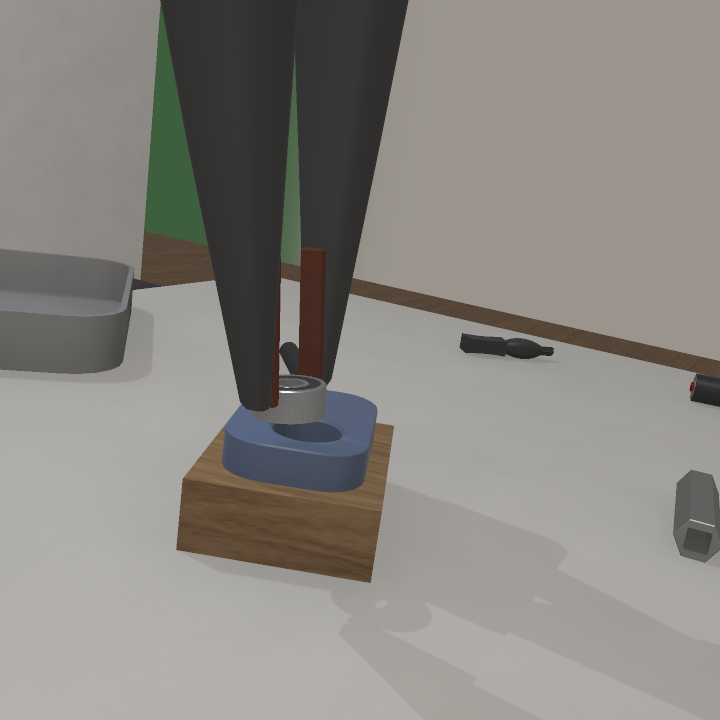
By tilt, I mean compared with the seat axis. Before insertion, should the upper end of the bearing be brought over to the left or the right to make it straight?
right
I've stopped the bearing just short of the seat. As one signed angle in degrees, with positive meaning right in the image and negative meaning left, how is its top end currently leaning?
-6°
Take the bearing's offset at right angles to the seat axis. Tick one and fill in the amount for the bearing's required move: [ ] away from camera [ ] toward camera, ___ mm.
Away from camera, 15 mm
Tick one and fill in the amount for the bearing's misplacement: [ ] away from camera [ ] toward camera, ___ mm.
Toward camera, 15 mm
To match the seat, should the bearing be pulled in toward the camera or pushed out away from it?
Pushed out
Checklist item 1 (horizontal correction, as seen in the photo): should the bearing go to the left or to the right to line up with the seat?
Right
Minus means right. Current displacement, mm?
5 mm
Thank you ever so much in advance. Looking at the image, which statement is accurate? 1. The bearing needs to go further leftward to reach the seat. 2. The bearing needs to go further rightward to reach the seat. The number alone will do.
2
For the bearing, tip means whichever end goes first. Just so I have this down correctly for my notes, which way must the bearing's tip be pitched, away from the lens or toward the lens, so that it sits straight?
Away
